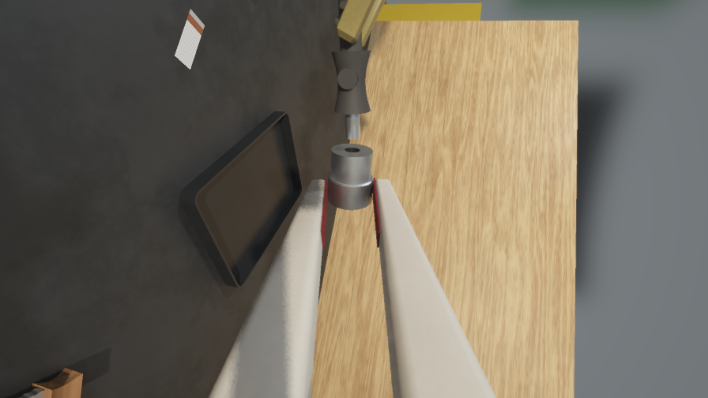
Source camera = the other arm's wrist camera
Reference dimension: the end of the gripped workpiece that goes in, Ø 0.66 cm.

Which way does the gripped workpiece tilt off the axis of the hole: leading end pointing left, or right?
Right

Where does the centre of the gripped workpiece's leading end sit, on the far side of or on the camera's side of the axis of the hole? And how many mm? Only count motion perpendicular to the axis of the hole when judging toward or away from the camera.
Far side, 2.1 mm

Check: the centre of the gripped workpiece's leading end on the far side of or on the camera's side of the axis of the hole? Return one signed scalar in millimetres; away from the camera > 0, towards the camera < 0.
2.1

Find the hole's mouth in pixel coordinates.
(352, 149)

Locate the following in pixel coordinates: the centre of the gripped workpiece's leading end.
(352, 137)

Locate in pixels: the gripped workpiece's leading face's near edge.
(352, 139)

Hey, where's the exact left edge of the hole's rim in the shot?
(344, 149)

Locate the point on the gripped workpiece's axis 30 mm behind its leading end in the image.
(351, 68)

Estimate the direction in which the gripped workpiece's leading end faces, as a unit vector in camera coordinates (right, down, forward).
[0.02, 0.88, 0.48]

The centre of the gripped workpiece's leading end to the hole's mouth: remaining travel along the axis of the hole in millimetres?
5.4 mm

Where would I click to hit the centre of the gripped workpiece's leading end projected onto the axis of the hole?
(352, 138)

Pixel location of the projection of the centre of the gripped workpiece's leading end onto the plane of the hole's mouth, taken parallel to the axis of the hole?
(352, 148)
